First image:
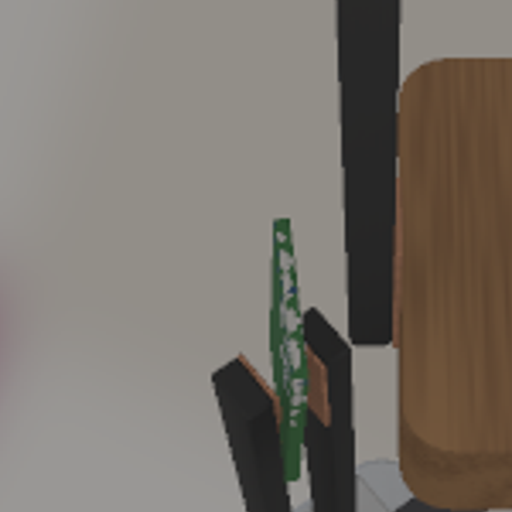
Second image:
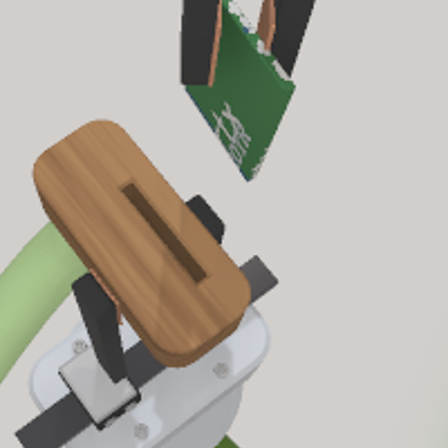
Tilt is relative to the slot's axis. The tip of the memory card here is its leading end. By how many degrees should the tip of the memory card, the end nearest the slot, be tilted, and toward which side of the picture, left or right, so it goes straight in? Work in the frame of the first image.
5.8° to the left
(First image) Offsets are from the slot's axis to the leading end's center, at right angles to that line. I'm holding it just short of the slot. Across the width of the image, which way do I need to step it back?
To the right.
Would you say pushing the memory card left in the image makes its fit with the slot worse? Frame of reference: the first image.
Yes
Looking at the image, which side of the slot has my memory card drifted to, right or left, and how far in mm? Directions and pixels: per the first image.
Left, 20.7 mm
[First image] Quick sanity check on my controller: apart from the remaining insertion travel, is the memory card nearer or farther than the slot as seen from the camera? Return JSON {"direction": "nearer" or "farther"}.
{"direction": "farther"}
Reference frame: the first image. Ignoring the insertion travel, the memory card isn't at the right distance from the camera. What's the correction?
Bring it closer to the camera.
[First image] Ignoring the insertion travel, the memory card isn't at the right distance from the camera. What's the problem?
It's too far from the camera.
